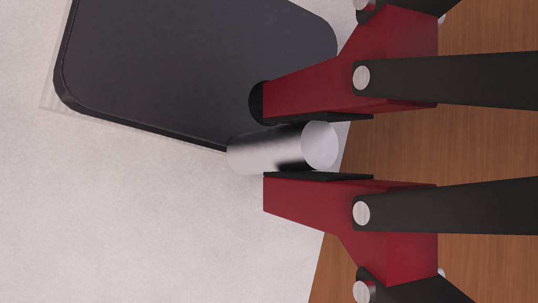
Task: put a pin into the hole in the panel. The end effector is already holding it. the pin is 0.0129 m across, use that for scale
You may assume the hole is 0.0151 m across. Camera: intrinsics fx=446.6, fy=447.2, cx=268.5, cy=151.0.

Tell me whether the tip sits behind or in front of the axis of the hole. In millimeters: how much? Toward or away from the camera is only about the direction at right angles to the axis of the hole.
11 mm in front
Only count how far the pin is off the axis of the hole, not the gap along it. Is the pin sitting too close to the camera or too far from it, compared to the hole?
Too close
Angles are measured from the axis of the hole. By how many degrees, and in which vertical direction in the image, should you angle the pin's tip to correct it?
4° up
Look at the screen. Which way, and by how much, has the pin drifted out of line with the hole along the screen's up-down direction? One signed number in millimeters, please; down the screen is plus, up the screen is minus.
+16 mm
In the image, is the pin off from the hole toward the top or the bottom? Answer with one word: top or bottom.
bottom
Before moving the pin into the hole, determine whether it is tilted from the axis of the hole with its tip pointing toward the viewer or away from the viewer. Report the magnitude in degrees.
4 deg toward
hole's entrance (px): [268, 103]
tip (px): [244, 154]
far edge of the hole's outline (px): [287, 102]
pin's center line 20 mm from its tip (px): [283, 149]
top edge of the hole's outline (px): [266, 80]
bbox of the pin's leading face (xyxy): [226, 134, 260, 174]
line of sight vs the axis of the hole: 33 deg
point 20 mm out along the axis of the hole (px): [305, 97]
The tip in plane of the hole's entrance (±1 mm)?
yes
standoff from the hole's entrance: 1 mm
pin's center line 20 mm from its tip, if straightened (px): [279, 154]
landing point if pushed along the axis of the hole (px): [243, 154]
